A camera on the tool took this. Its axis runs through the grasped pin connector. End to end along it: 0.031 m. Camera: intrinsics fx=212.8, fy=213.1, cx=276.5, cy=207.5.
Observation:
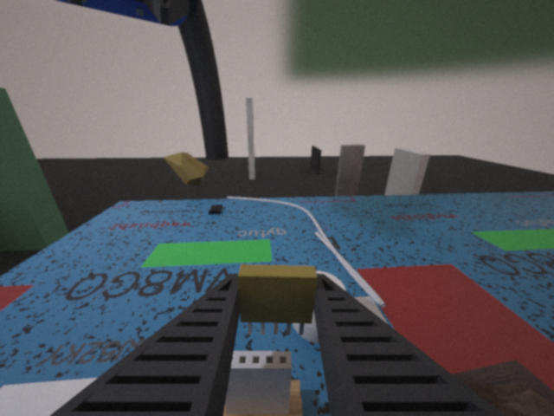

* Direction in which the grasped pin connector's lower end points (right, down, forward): [-0.03, 0.92, 0.39]
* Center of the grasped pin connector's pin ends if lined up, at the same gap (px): [255, 350]
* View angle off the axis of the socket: 31°
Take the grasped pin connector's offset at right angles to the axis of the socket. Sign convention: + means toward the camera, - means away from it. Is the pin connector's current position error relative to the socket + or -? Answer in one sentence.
The error is -.
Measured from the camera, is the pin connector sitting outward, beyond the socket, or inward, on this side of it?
Outward
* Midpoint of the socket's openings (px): [256, 359]
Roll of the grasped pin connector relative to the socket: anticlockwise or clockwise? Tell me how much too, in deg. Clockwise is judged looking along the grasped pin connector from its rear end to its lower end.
0°
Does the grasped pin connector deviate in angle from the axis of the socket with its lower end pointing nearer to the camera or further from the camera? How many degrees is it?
Nearer, 1°
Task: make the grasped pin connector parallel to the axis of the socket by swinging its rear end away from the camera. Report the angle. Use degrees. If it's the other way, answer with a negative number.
-1
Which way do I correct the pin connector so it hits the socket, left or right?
left
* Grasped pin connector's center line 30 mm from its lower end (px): [277, 272]
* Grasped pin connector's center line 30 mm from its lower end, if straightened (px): [275, 273]
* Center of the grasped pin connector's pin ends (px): [275, 332]
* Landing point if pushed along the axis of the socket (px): [275, 341]
